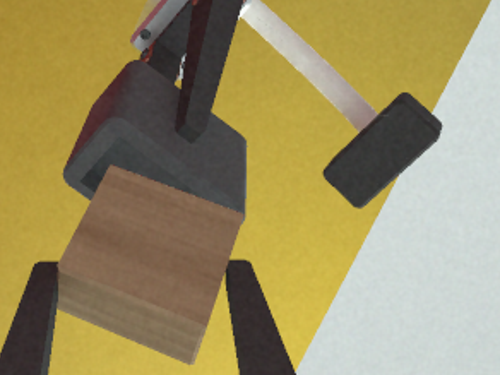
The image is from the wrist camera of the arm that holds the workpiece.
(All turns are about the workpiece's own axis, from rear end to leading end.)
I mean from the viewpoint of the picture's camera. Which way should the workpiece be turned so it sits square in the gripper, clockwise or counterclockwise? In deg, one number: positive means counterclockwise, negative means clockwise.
7
